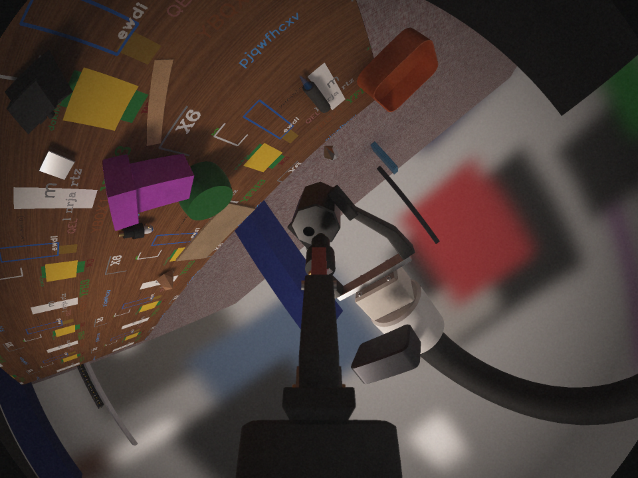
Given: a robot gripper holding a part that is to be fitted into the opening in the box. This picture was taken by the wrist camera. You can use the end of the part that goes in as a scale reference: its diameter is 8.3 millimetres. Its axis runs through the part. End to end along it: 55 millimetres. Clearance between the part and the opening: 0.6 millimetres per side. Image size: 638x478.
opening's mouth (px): x=308, y=231
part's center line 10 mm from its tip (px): x=320, y=244
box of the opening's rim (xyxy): [303, 226, 314, 236]
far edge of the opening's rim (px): x=308, y=236
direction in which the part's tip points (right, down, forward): [0.01, -0.59, 0.80]
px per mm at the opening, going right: 1.2
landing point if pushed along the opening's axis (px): x=321, y=232

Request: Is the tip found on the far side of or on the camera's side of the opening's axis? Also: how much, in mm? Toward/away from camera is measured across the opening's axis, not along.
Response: 1.6 mm to the camera's side

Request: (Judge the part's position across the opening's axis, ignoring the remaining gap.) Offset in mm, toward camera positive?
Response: 1.6 mm

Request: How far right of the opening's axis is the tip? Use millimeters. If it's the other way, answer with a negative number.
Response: +10.5

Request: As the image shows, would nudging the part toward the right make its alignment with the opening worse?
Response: Yes

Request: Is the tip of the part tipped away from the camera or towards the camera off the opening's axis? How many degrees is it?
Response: 1.0° towards

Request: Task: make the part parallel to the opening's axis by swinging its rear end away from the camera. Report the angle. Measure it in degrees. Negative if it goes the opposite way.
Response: -1.0
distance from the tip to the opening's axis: 10.6 mm
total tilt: 4.0°
